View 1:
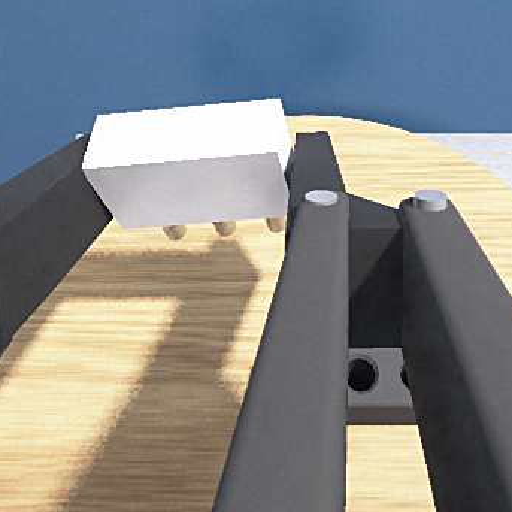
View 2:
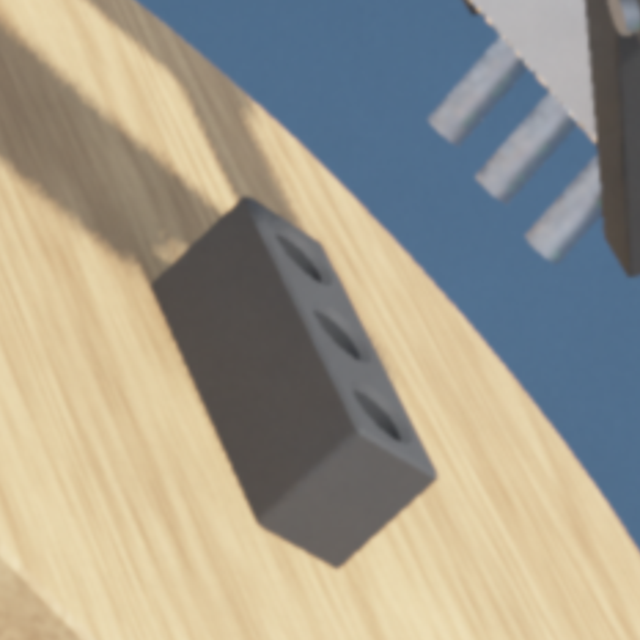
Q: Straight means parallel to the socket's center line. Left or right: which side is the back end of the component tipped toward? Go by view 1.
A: Left
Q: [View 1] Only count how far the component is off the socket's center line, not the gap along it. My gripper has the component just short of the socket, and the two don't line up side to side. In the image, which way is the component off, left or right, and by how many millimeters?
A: Left, 26.8 mm
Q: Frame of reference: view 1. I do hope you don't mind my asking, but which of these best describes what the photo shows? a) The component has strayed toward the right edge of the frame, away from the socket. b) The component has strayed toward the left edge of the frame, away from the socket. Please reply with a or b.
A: b
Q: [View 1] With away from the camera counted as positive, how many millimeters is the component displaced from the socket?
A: 31.5 mm
